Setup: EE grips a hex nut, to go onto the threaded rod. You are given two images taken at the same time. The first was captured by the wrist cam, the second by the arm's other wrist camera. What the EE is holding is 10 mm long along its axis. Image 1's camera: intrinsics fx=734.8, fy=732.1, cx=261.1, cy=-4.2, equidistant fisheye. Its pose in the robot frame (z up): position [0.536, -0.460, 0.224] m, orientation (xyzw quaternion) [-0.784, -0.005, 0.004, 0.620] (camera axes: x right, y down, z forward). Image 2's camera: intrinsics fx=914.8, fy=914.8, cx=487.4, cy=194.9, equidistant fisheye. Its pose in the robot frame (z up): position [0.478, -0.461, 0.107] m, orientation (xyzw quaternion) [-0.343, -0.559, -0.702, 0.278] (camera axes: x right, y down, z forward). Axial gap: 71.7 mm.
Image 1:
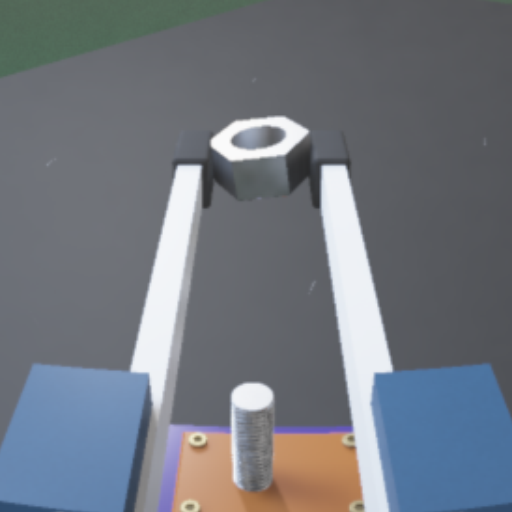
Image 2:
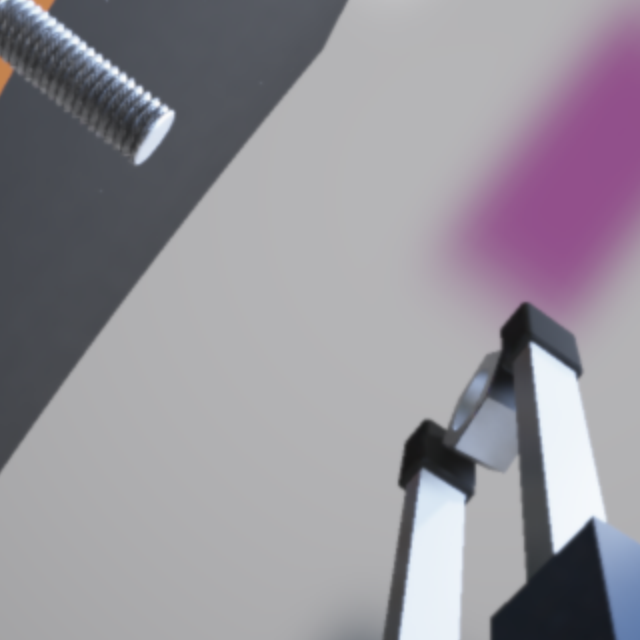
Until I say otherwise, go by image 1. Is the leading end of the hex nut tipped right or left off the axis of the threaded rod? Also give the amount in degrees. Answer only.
Right, 8°
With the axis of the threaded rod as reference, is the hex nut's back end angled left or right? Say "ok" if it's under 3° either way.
Left
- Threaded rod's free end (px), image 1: (252, 396)
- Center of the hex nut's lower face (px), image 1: (264, 177)
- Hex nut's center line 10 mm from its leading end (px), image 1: (258, 138)
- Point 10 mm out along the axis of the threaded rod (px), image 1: (252, 370)
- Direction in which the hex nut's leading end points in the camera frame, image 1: [0.13, 0.96, 0.24]
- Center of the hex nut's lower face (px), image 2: (470, 398)
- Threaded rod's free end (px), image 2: (155, 139)
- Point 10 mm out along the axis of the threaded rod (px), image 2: (199, 173)
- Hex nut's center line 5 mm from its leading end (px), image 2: (495, 410)
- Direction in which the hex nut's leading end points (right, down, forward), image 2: [-0.87, -0.49, -0.10]
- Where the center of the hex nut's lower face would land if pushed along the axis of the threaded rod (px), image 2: (139, 156)
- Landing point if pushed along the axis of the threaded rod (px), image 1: (263, 404)
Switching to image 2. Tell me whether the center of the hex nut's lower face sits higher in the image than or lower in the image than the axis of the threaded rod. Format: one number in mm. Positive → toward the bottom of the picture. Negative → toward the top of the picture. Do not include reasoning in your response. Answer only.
4.1
